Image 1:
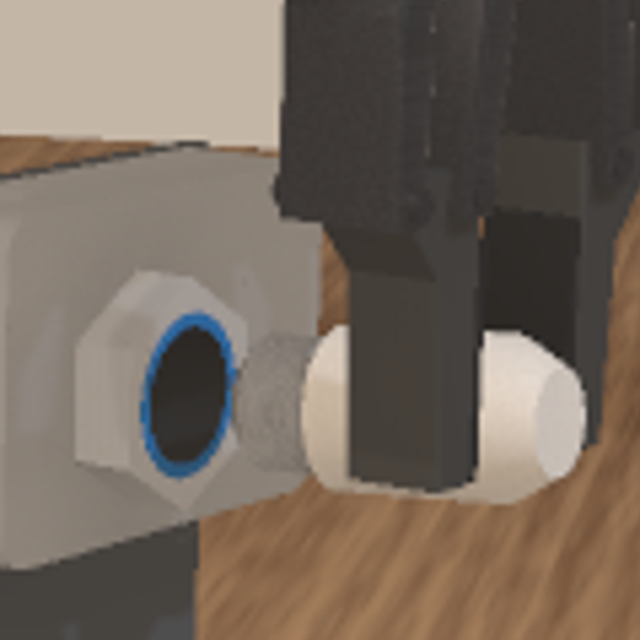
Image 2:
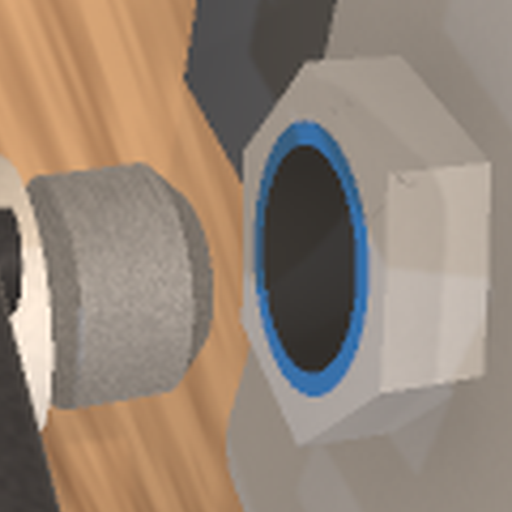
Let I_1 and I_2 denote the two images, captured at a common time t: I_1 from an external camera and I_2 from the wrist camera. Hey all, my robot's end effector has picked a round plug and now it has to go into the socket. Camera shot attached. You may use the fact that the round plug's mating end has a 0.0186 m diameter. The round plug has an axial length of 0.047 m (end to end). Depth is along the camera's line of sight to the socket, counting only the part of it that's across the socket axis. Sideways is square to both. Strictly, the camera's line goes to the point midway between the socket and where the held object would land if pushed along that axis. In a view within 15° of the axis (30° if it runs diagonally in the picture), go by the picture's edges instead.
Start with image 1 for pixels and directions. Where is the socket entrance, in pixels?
(188, 395)
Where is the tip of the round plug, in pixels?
(254, 401)
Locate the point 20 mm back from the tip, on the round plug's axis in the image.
(382, 410)
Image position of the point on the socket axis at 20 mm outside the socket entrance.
(309, 415)
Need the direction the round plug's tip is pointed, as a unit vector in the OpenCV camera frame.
[-0.84, -0.09, 0.53]
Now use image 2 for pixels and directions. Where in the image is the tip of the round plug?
(182, 272)
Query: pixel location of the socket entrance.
(306, 259)
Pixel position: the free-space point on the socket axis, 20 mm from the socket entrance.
(75, 278)
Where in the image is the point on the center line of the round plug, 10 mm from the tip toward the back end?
(63, 291)
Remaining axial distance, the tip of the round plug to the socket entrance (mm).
11.3 mm
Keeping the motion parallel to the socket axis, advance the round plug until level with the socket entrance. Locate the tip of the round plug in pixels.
(311, 260)
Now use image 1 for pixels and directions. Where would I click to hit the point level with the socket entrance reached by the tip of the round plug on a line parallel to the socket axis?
(186, 390)
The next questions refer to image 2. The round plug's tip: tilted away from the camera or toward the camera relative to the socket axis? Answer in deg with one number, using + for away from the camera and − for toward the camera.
1
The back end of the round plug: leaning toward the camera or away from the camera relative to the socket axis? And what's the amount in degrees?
1 degree toward
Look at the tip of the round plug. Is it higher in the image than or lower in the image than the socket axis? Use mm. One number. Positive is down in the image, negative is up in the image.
0.2
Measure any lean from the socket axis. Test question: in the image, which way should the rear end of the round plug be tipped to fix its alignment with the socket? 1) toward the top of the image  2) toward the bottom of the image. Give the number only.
1
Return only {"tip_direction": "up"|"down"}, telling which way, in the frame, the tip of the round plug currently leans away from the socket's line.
{"tip_direction": "up"}
